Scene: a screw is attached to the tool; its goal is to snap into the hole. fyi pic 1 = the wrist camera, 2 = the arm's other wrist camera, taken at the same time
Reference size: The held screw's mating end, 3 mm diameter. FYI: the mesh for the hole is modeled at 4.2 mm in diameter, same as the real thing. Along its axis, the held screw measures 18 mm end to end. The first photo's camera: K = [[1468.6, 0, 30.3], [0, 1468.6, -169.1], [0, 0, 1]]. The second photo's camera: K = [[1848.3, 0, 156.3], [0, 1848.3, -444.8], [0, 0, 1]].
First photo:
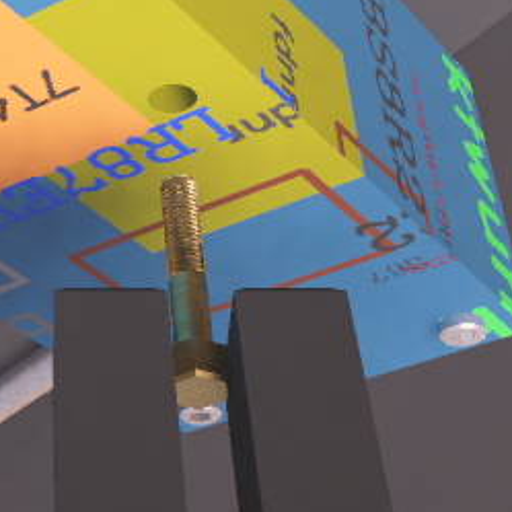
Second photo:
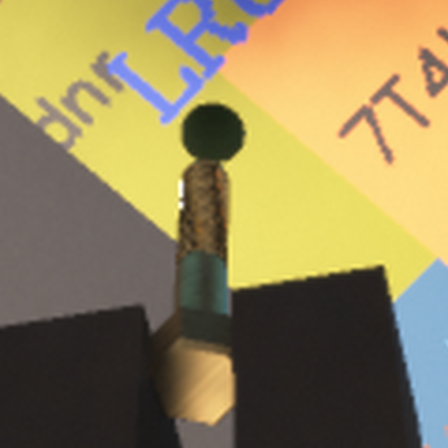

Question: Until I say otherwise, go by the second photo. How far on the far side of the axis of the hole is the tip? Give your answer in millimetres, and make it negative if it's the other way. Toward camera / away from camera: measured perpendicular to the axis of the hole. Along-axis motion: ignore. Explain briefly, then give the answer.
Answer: The second photo: tip at (204, 179), hole at (212, 133)
The first photo: tip at (178, 184), hole at (172, 98)
Let g be the gap along the axis, d the offset away from the second photo's camera, and s the offset to the right in the second photo
s ≈ -0.3 mm
In the second photo it looks 2.7 mm out along the axis: 0.45 g + 0.89 d = 2.7
In the first photo it looks 6.8 mm out along the axis: 0.82 g - 0.52 d - 0.22 s = 6.8
Solving: g = 7.7 mm, d = -0.8 mm
Answer: -0.8
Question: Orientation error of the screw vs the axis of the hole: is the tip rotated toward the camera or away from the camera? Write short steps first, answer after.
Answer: Tip at (204, 179)
10 mm back along its center line: (201, 285)
If it were straight, that would be at (197, 270)
The difference has a component of 14.9 px away from the camera
At about 16.93 px/mm, that's 14.9 / 16.93 = 0.9 mm
Its back end leans asin(0.9 / 10) = 5° that way, so its tip points toward the camera
Answer: Toward
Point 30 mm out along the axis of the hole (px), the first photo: (201, 459)
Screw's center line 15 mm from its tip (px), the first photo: (194, 354)
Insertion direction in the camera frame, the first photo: [0.00, -0.71, 0.71]
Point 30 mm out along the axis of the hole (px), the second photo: (191, 427)
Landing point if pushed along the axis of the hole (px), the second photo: (209, 120)
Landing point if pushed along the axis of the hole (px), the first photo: (171, 105)
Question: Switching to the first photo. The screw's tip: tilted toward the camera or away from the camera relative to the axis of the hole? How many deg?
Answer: Away, 5°
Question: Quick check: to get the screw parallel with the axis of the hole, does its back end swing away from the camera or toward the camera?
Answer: Away
